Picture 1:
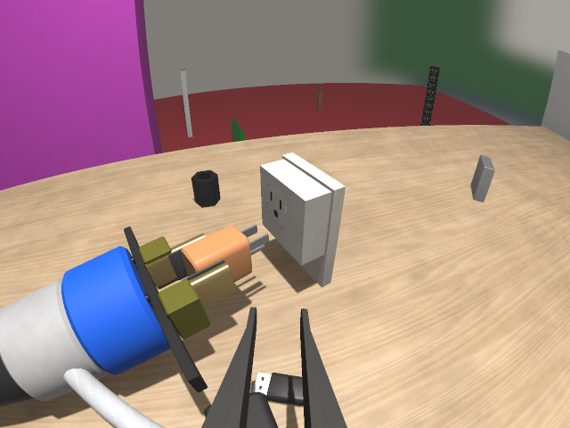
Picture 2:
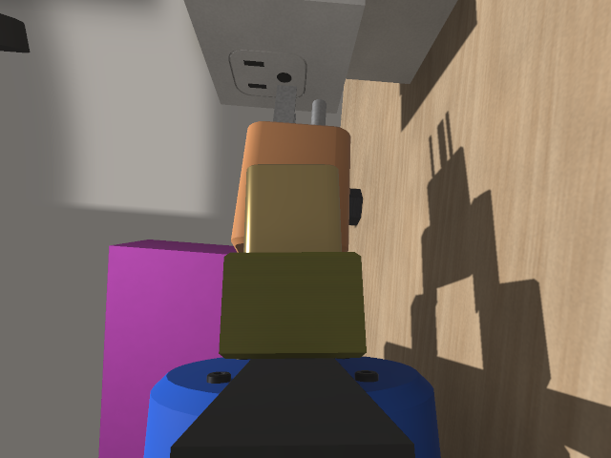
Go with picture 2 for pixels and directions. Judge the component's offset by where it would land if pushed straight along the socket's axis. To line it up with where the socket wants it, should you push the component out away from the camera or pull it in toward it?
Push out

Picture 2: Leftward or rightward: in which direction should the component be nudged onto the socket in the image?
Leftward

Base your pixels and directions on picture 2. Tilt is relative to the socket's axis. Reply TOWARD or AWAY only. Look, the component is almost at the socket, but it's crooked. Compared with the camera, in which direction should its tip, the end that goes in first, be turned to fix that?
TOWARD

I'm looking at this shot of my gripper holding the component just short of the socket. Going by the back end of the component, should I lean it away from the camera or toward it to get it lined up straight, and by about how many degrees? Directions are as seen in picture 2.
Away from the camera, 8°
